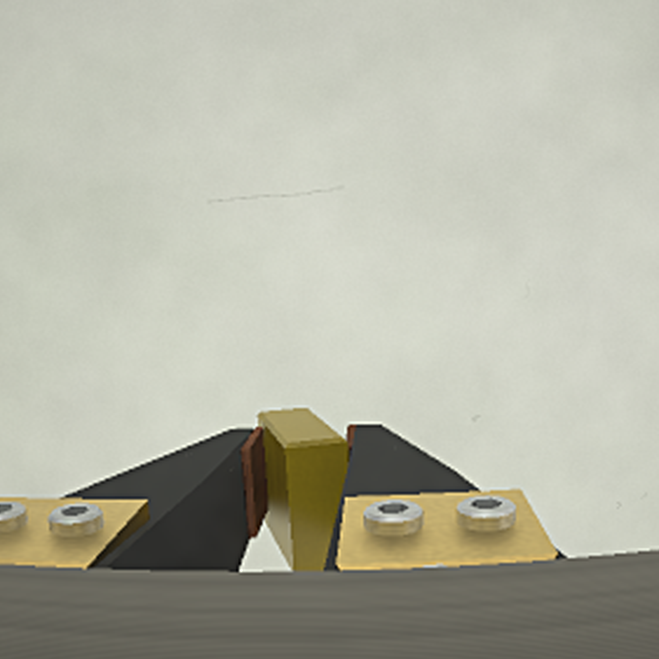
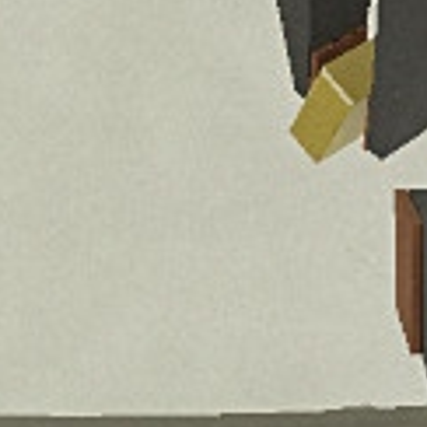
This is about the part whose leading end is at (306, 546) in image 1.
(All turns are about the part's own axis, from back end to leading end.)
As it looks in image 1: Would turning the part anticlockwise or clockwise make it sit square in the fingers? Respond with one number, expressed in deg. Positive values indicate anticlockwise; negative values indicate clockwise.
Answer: -19
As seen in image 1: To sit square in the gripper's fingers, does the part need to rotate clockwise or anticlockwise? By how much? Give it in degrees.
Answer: Clockwise, 19°
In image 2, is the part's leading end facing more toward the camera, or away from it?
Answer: Toward
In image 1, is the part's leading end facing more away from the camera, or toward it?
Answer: Away
